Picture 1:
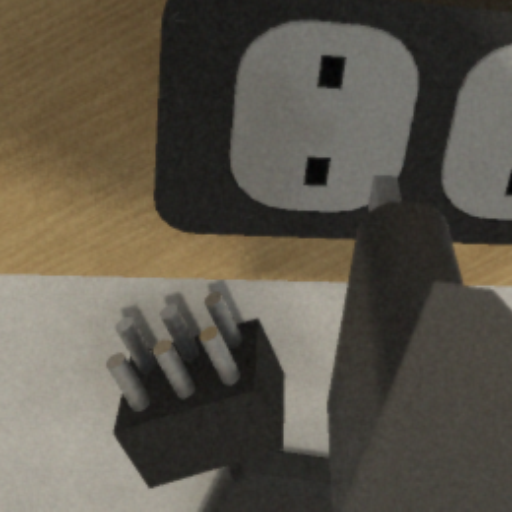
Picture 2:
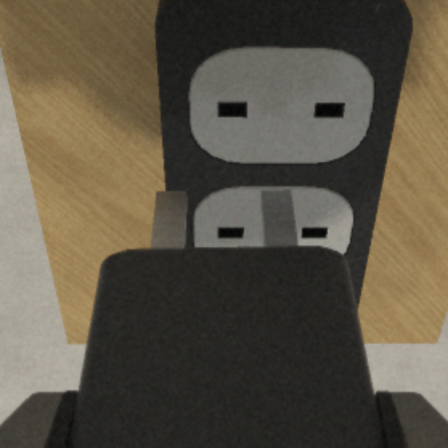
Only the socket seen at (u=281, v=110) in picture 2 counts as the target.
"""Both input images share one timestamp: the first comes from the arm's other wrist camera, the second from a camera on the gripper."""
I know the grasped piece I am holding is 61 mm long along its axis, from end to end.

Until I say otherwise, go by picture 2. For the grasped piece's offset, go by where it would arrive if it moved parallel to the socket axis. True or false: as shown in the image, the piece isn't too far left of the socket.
False
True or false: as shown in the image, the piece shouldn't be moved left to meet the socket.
True
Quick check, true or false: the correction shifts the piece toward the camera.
True
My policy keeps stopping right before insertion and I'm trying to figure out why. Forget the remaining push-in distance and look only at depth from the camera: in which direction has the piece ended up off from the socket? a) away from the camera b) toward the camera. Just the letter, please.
a
